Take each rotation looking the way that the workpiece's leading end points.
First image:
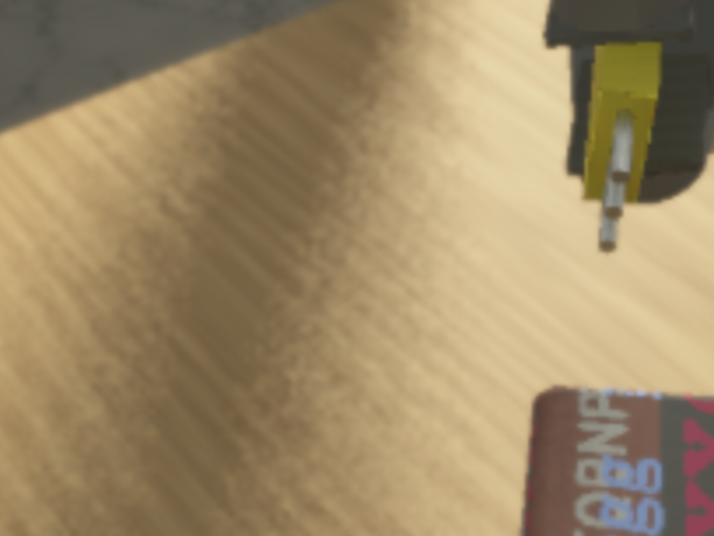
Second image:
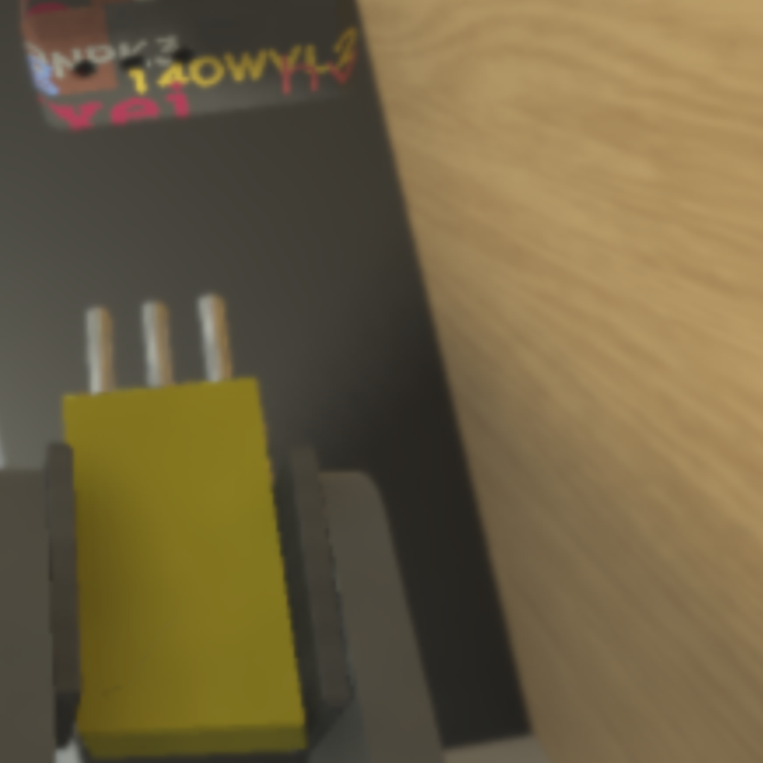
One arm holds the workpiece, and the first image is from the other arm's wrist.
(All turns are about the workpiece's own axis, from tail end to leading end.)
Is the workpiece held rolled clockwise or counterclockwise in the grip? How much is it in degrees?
Counterclockwise, 13°
